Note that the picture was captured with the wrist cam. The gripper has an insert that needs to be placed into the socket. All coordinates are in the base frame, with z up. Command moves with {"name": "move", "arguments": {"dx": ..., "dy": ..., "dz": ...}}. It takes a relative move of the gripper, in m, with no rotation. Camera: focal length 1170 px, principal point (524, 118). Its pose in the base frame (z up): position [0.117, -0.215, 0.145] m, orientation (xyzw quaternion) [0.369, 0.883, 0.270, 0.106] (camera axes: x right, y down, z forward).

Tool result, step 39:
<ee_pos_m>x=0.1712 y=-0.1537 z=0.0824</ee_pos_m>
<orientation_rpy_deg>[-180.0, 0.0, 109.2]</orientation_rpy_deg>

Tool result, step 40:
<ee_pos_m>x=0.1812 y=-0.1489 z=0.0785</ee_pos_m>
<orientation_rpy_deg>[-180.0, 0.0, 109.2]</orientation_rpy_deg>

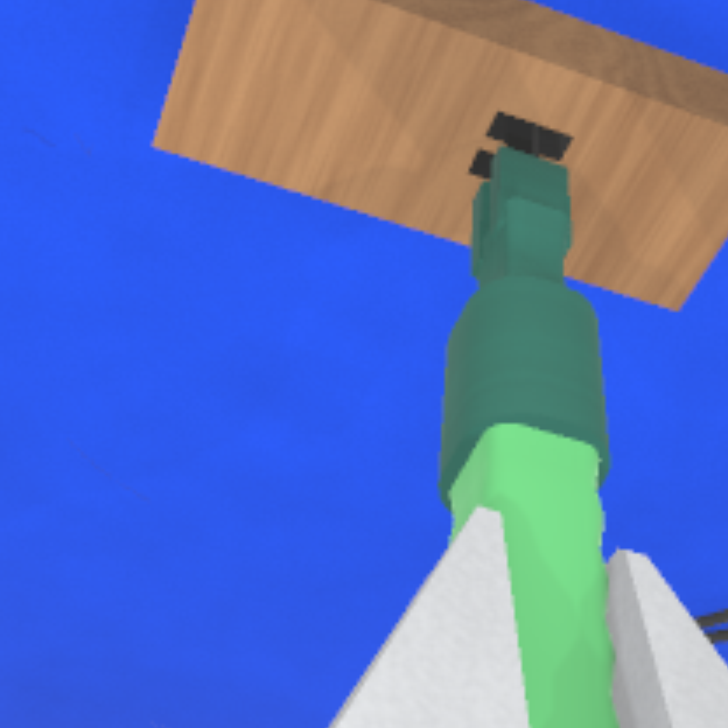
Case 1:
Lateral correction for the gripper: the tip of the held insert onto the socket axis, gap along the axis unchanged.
{"name": "move", "arguments": {"dx": -0.0017, "dy": -0.0016, "dz": 0.0000}}
